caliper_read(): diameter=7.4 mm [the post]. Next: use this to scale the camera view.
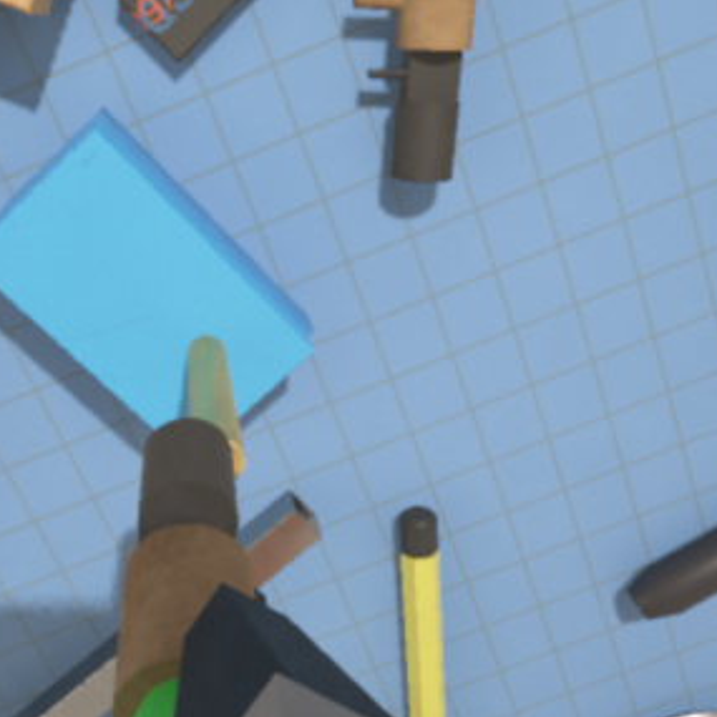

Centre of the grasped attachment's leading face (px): (187, 455)
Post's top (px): (219, 463)
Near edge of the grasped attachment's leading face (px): (184, 416)
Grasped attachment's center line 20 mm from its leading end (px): (188, 550)
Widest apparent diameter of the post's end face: 45 px
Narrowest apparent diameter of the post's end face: 40 px
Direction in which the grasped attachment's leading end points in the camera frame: [-0.05, -0.42, 0.91]
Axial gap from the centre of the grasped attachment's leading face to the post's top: 4 mm
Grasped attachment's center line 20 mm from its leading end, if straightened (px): (191, 534)
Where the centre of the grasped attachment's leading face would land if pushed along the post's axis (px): (187, 441)

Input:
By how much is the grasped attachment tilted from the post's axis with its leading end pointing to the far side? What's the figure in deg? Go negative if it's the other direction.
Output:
-6

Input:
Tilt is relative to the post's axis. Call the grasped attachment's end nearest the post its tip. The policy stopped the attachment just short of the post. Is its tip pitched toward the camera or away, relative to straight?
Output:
Its tip is pitched toward the camera.

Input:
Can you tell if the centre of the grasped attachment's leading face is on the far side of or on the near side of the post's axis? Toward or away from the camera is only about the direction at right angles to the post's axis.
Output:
Near side

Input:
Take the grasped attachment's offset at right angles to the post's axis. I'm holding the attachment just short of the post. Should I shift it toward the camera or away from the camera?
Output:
I should shift it away from the camera.

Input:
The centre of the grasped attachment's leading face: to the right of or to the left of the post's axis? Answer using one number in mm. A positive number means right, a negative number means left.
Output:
-4

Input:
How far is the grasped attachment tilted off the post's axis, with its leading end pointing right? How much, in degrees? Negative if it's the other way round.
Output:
2
